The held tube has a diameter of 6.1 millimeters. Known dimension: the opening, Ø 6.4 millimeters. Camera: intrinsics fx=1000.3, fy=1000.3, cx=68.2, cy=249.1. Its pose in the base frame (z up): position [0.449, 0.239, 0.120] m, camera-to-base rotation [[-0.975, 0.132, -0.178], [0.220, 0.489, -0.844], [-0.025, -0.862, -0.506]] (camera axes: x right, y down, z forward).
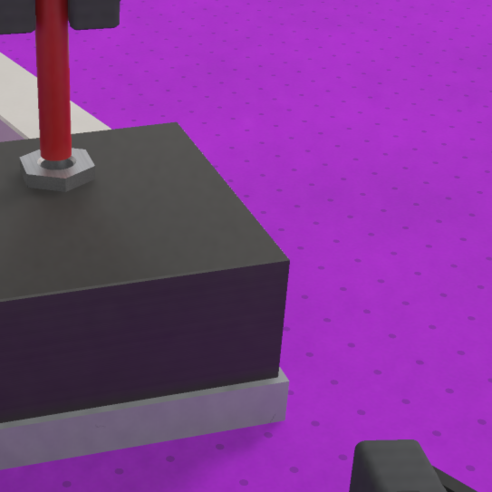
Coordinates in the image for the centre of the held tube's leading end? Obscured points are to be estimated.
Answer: (56, 154)
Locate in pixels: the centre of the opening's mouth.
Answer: (56, 161)
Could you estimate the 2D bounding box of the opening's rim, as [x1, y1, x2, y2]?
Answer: [40, 154, 73, 168]
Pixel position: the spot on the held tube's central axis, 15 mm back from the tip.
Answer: (53, 80)
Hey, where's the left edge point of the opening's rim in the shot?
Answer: (40, 162)
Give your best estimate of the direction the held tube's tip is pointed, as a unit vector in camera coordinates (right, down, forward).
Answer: [0.03, 0.86, 0.50]
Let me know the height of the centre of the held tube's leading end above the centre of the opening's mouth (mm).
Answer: 2 mm
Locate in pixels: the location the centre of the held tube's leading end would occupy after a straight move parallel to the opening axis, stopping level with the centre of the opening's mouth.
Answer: (56, 161)
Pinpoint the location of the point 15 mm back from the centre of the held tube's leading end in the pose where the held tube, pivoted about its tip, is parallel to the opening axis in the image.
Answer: (53, 80)
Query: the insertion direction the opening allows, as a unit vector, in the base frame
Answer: [0.00, 0.00, -1.00]
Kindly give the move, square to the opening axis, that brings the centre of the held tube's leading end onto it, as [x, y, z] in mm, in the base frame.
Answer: [-0.1, 0.1, 0.0]
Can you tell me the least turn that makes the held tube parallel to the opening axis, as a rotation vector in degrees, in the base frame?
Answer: [0, 0, 0]
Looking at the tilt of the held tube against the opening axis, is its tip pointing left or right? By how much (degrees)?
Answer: 0.0°
